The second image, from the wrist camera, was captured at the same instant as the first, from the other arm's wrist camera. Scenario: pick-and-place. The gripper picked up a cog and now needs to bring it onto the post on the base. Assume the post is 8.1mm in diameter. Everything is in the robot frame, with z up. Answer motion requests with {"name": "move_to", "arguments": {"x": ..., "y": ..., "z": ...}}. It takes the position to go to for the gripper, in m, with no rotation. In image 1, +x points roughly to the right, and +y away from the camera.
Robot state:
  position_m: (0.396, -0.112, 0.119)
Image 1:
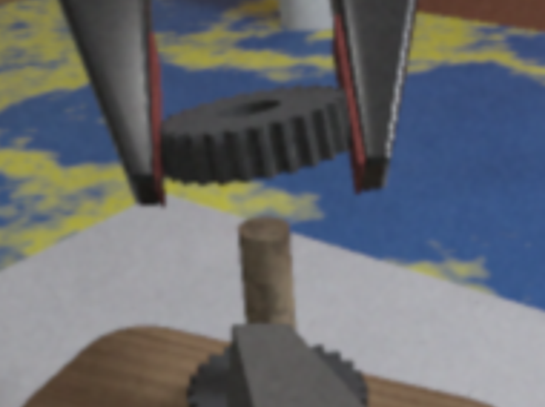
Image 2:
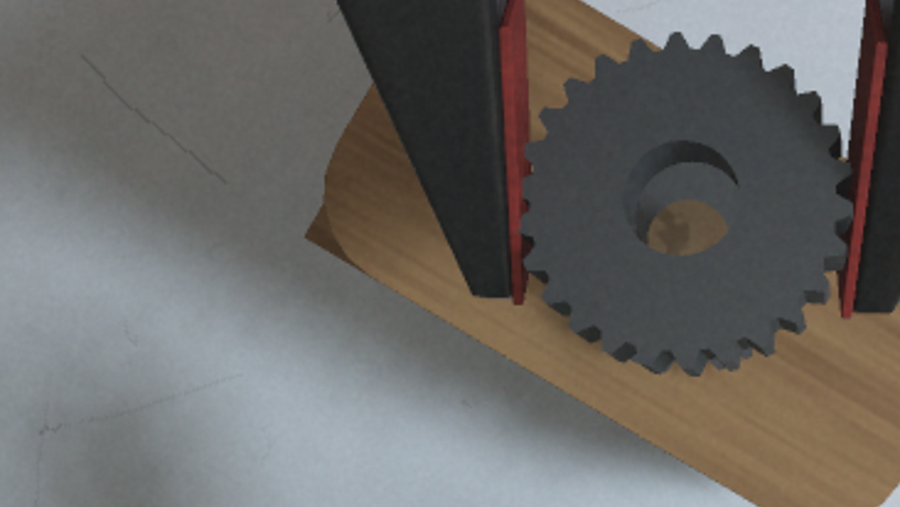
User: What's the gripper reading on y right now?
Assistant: -0.112
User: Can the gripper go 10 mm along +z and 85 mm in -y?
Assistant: {"name": "move_to", "arguments": {"x": 0.396, "y": -0.197, "z": 0.129}}
